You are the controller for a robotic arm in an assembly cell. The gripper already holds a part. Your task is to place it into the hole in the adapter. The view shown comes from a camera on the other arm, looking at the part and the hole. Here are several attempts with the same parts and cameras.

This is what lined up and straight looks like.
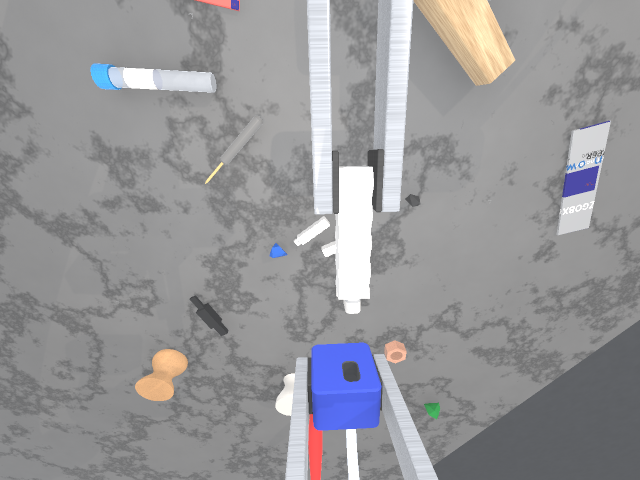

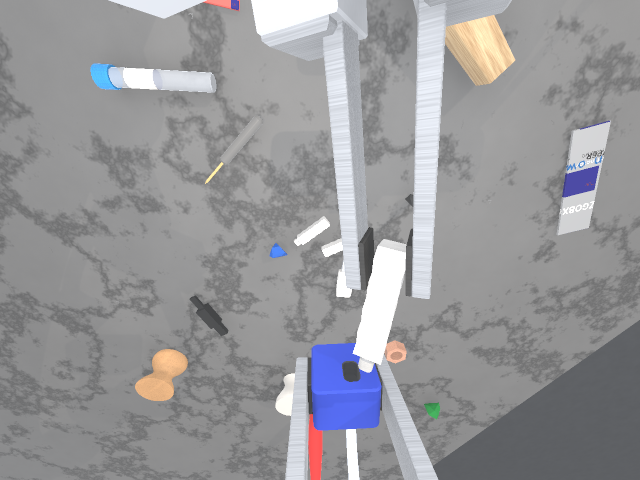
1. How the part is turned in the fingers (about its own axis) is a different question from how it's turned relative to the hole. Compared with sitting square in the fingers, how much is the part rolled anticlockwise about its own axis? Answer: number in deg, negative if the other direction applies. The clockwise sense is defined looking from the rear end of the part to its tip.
+0.8
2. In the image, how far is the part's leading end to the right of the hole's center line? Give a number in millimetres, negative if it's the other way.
+5.1
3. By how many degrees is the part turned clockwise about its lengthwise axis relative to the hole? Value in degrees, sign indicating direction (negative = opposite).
+25.2
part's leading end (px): (366, 363)
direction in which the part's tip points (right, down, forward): [-0.15, 0.95, 0.28]

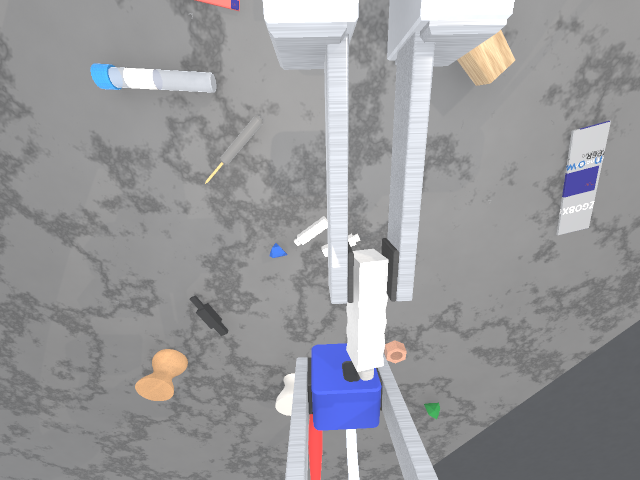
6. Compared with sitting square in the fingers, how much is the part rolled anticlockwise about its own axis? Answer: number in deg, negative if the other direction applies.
+12.3
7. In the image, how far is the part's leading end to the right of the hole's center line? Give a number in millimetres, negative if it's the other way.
+4.3
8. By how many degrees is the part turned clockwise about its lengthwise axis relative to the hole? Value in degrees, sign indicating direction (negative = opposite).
-12.3
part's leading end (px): (363, 371)
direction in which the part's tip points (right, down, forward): [0.03, 0.95, 0.30]

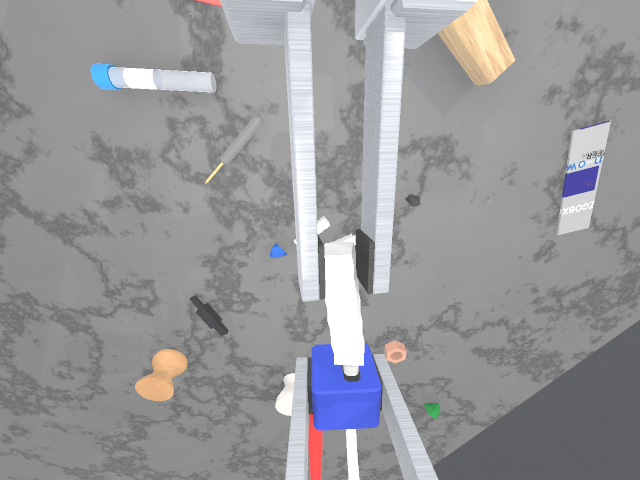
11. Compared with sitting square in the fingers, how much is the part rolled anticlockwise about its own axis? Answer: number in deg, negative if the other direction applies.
-19.5
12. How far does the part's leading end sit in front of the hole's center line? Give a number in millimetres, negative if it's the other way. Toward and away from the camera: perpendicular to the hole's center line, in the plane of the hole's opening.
+2.1
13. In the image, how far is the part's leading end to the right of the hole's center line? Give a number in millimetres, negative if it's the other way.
+0.2
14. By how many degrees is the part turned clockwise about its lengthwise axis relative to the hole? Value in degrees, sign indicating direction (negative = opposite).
+12.2
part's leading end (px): (351, 366)
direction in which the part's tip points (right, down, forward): [0.13, 0.93, 0.33]

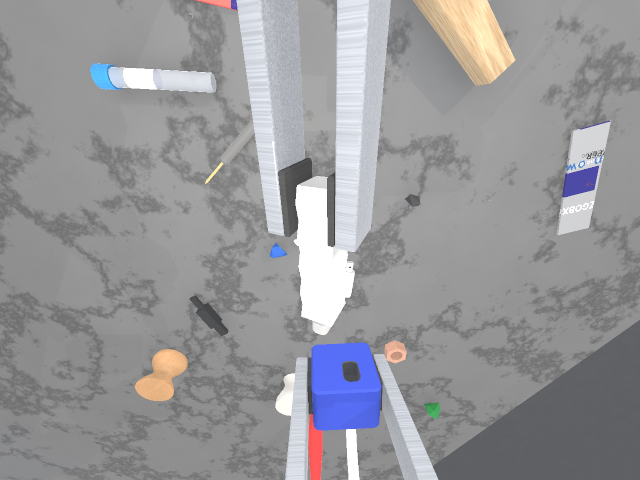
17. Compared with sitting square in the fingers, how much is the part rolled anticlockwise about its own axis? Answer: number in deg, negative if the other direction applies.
-0.1
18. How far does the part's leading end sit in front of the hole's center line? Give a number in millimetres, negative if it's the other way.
+6.4
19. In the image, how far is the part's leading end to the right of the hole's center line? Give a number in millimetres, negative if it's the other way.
-8.4
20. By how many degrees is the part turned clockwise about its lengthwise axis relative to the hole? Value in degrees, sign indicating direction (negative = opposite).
+27.7
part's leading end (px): (324, 324)
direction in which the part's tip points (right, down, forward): [0.01, 0.89, 0.45]

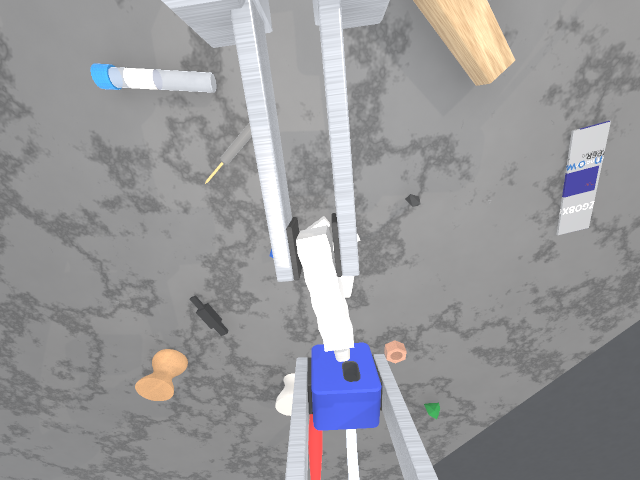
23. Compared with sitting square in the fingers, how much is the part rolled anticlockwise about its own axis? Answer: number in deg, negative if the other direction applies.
-1.9
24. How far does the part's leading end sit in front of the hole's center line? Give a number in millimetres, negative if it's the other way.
+1.3
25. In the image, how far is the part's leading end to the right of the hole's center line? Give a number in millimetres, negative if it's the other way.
-2.6
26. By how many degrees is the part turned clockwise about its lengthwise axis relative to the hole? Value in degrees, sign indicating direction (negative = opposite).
+5.9
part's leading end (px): (343, 352)
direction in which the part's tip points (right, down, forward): [0.23, 0.93, 0.28]

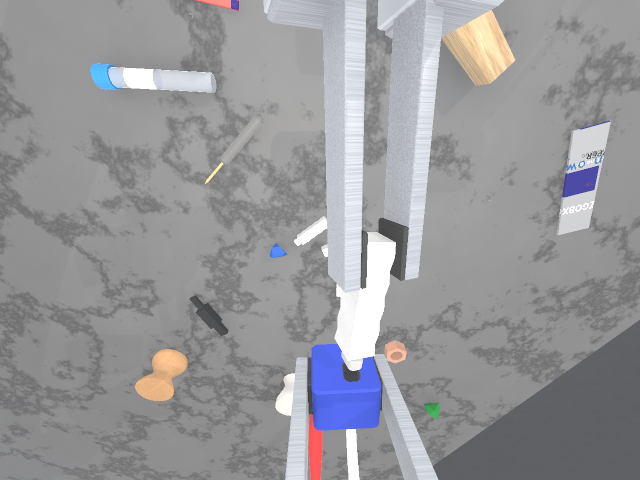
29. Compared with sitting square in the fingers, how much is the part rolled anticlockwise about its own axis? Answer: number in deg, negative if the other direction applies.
-0.2
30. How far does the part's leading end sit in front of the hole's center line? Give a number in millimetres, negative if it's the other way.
+3.1
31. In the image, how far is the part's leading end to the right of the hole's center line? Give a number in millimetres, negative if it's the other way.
0.0
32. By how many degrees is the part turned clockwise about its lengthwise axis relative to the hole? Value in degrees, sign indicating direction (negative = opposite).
-17.5
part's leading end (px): (351, 361)
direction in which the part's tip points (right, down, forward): [-0.11, 0.95, 0.30]

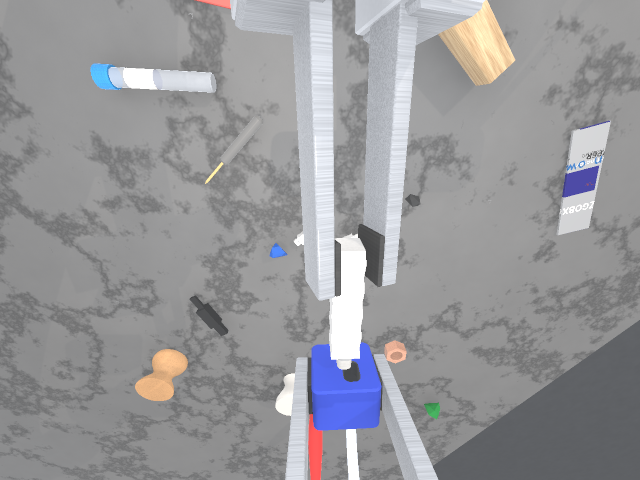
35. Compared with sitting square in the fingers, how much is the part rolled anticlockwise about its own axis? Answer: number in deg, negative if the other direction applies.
-18.2
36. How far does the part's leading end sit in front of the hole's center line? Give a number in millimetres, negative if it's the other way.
+0.3
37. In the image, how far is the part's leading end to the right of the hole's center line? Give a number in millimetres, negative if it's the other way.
-2.6
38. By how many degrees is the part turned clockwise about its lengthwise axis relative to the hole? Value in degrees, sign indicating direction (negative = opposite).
-0.1
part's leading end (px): (343, 360)
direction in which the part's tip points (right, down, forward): [0.01, 0.93, 0.37]
